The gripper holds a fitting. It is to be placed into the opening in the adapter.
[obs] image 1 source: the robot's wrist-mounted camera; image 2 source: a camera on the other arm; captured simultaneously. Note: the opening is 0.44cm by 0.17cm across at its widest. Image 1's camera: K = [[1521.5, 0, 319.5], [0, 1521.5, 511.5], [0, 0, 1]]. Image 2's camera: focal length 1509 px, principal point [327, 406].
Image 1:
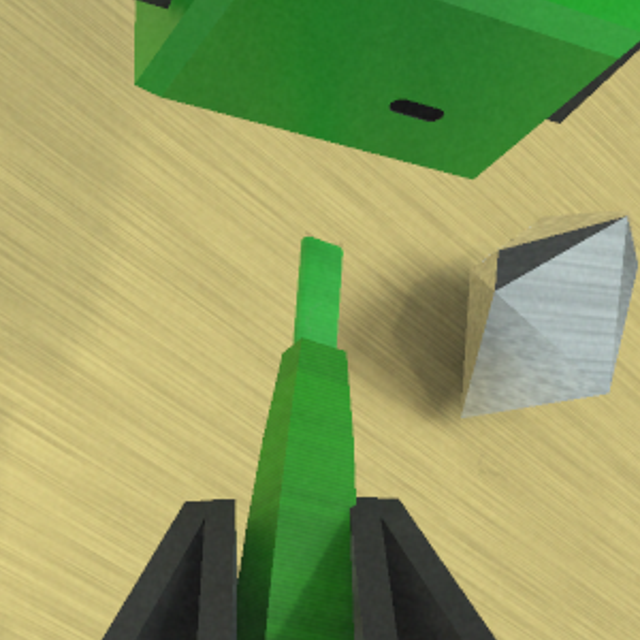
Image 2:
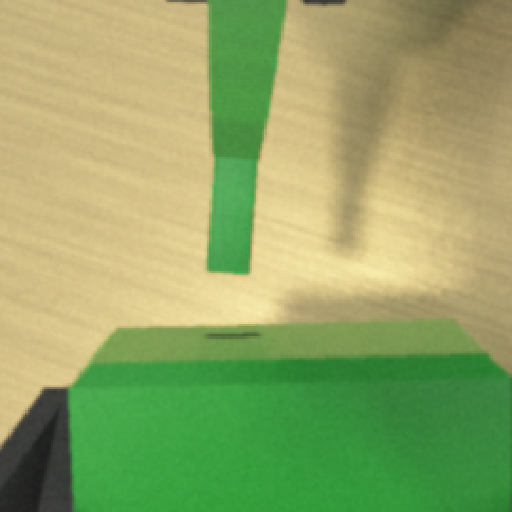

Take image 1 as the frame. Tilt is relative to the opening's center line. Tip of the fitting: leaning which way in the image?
Right

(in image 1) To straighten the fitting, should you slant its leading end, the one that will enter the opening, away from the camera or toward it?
toward

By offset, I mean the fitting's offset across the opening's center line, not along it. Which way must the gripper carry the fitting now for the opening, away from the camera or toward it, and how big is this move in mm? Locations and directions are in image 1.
Toward the camera, 14 mm.

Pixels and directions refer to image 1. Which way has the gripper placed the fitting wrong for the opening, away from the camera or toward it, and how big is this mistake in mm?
Away from the camera, 14 mm.

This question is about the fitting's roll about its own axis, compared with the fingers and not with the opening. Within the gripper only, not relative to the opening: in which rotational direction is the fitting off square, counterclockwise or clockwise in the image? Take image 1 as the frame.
Clockwise

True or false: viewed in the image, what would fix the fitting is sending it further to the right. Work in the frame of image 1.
True
